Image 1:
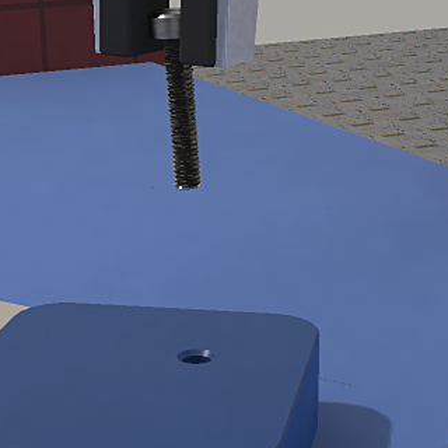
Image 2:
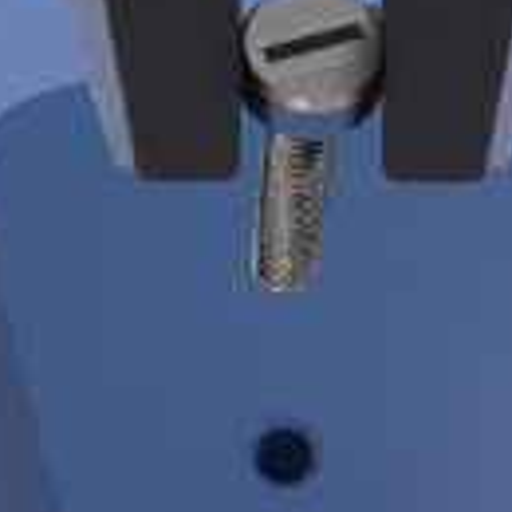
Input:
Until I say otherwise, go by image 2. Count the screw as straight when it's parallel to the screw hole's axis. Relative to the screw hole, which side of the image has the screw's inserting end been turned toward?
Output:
Left

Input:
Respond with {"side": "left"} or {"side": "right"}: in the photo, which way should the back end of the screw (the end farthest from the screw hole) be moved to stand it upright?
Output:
{"side": "left"}

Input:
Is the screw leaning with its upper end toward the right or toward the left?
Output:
Its upper end is leaning toward the right.

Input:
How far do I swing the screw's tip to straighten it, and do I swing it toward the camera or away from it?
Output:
2°, away from the camera

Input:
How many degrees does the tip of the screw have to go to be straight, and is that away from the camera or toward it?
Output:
2°, away from the camera

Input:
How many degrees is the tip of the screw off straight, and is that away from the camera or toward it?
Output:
2°, toward the camera

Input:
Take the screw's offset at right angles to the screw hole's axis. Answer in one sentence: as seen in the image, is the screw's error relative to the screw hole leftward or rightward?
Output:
Its error is leftward.

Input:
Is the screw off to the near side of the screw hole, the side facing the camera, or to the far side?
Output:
far

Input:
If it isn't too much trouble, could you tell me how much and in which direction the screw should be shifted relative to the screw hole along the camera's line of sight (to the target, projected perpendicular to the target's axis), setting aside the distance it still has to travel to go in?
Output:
3.8 mm toward the camera
